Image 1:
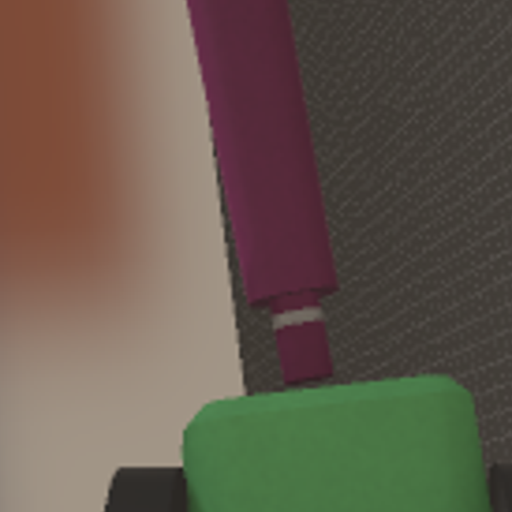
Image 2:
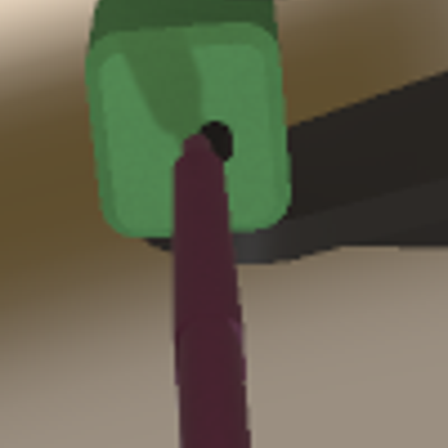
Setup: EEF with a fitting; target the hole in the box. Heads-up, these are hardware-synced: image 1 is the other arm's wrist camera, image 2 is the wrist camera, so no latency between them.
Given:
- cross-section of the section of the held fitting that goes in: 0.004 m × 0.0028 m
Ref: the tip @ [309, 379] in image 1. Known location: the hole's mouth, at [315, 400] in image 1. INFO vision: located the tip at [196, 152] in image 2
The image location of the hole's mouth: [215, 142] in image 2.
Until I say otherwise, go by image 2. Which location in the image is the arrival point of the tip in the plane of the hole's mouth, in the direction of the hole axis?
[197, 144]
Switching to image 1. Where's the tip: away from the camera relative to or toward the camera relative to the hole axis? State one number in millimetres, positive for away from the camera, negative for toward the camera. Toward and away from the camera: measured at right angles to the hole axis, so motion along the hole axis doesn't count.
2
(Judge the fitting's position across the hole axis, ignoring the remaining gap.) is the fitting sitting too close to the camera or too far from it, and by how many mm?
too far from the camera, 2 mm
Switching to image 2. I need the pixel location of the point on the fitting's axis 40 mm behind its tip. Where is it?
[212, 398]
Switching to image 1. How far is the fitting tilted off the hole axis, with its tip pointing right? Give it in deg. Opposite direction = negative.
3.2
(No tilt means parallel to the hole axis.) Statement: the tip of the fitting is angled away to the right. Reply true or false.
true
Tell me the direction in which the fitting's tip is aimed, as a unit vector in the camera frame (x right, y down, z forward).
[0.19, 0.94, -0.28]
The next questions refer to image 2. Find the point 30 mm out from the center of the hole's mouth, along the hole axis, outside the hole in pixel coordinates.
[217, 293]
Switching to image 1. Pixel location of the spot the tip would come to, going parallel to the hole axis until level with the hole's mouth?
[312, 404]
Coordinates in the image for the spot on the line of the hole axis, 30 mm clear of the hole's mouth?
[267, 38]
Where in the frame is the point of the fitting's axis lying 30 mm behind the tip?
[241, 24]
